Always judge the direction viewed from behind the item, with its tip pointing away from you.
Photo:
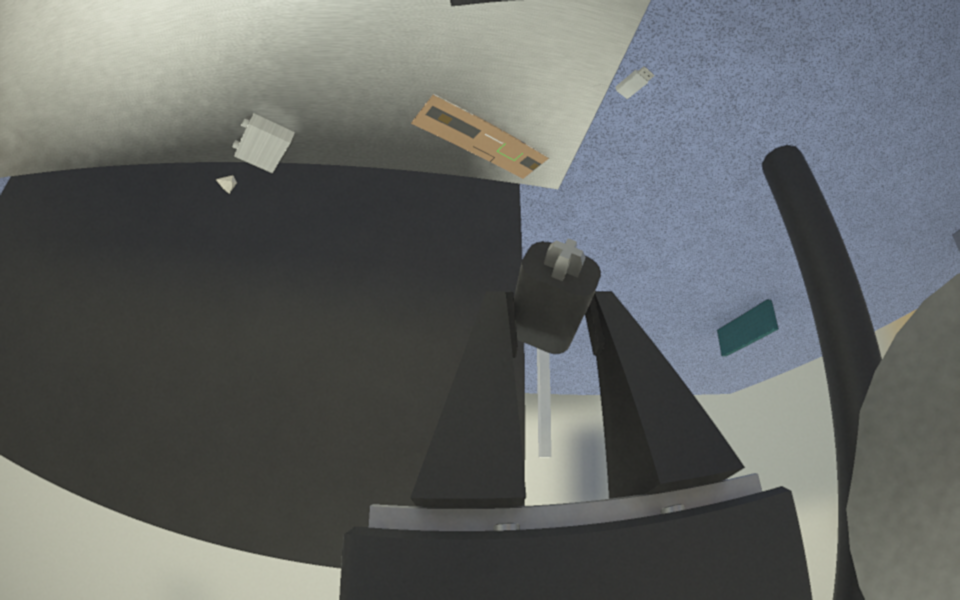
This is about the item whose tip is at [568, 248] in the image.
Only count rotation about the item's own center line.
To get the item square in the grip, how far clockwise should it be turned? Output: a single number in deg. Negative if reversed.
26
